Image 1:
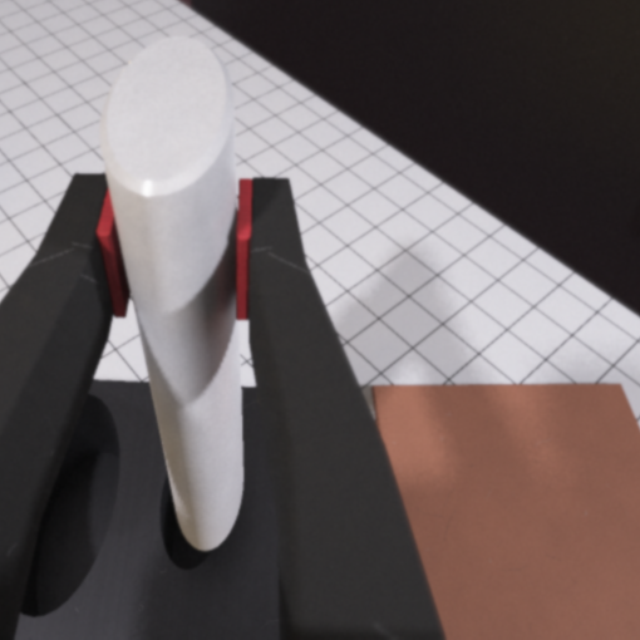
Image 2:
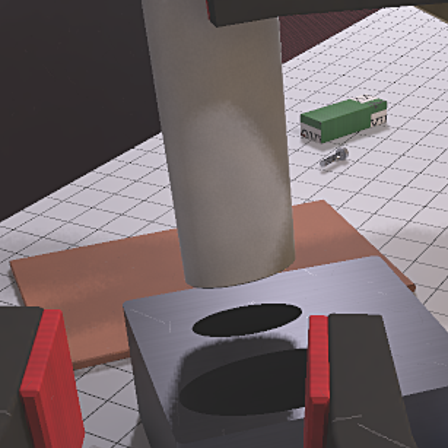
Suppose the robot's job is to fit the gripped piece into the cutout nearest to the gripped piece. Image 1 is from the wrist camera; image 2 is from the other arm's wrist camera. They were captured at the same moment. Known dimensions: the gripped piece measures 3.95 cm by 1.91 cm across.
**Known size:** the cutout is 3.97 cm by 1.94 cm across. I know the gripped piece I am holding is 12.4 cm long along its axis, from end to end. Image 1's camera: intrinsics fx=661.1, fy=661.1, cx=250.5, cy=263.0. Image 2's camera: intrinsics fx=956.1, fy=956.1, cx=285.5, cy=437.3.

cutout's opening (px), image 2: [247, 319]
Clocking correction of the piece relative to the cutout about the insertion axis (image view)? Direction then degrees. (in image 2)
CW 2 deg
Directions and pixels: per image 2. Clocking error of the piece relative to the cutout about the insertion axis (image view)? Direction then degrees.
CCW 2 deg
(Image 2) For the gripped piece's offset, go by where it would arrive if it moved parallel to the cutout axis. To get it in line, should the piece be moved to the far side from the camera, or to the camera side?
To the camera side, 5 mm.
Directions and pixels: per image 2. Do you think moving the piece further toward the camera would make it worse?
No
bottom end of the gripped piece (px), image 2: [241, 271]
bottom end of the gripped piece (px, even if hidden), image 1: [209, 480]
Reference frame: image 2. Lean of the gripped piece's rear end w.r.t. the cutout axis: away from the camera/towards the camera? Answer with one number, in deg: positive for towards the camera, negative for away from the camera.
2
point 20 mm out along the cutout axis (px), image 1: [189, 472]
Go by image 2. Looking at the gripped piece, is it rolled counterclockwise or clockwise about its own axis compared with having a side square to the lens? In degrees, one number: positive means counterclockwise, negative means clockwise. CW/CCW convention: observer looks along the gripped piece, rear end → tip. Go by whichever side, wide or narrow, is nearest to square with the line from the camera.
15
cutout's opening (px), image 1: [193, 499]
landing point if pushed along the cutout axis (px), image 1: [211, 501]
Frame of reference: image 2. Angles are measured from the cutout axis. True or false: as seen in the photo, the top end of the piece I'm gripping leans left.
True
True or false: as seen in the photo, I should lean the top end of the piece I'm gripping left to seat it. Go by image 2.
False
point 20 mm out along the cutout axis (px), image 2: [244, 268]
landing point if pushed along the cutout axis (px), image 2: [243, 312]
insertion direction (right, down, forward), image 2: [0.03, 0.79, 0.61]
